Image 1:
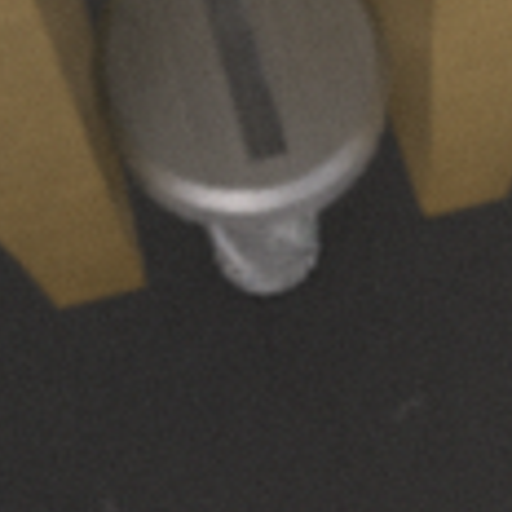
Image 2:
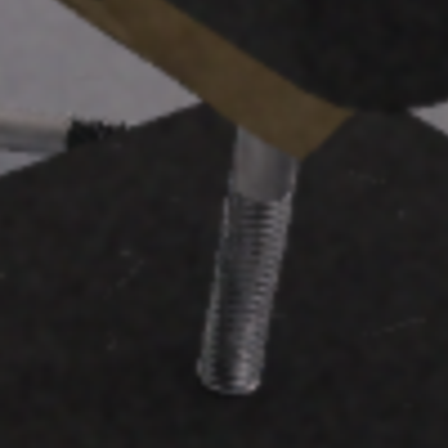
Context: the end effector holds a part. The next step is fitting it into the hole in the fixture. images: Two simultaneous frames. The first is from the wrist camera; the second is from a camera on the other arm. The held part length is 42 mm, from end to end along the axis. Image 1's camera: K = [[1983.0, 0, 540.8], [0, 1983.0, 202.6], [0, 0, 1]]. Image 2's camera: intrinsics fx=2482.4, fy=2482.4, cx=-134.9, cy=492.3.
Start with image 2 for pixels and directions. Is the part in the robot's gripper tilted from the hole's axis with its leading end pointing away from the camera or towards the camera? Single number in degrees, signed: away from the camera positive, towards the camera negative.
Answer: 0
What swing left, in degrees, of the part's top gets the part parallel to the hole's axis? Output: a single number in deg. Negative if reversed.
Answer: 0
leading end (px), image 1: (266, 244)
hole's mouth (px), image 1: (267, 245)
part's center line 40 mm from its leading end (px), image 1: (243, 72)
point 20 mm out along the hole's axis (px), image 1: (257, 176)
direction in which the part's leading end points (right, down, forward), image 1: [-0.11, 0.19, 0.98]
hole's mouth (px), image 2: (228, 379)
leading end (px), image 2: (228, 377)
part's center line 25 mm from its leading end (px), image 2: (266, 156)
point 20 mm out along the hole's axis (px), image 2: (258, 204)
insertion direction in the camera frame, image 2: [-0.04, 0.77, 0.63]
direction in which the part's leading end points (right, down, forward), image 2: [-0.05, 0.77, 0.63]
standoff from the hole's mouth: 0.2 mm
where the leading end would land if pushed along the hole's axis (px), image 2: (228, 379)
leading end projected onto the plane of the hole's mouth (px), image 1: (266, 244)
